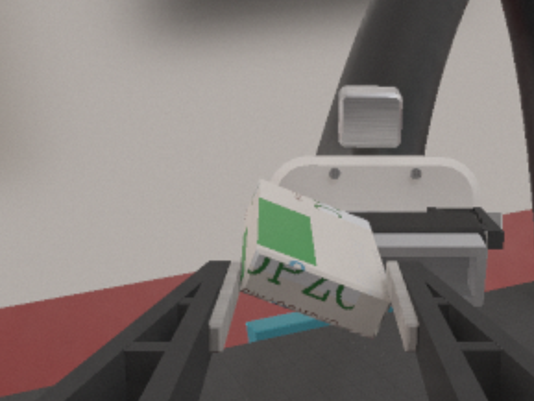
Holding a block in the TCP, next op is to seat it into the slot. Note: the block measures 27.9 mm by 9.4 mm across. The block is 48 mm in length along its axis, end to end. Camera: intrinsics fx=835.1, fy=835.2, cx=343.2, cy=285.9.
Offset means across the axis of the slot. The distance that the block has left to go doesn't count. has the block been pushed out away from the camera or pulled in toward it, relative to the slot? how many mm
pulled in toward the camera, 20.4 mm
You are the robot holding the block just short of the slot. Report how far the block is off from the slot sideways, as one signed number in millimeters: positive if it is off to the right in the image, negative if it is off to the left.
-24.2 mm
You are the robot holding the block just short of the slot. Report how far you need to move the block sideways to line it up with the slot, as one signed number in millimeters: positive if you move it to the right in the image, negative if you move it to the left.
+24.2 mm
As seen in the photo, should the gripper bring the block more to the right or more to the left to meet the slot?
It should bring it more to the right.
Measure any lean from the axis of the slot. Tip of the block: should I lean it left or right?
Right.
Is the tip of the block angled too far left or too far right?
Too far left
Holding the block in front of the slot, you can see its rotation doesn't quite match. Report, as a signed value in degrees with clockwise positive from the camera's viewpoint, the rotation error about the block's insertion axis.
+23 degrees
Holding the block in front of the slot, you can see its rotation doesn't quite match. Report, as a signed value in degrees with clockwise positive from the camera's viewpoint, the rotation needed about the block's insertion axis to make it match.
-23 degrees
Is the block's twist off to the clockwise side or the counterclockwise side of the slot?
clockwise
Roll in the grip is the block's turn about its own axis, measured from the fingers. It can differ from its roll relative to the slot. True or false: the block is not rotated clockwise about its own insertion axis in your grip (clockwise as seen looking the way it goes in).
False
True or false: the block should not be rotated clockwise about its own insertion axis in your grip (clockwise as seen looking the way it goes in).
True
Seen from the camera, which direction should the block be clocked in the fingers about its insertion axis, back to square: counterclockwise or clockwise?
counterclockwise
